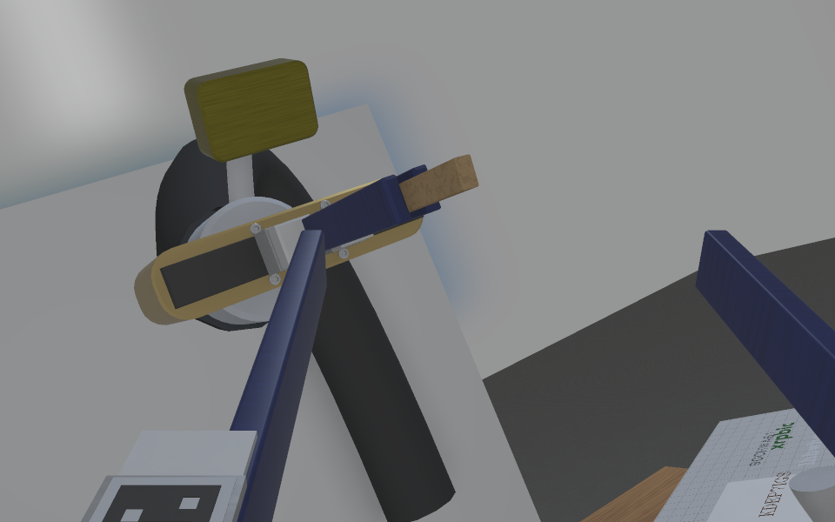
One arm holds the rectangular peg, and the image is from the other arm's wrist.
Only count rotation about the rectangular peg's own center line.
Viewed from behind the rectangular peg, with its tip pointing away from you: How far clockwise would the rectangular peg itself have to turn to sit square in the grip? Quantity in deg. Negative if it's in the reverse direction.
4

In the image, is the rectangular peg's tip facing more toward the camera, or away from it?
Toward
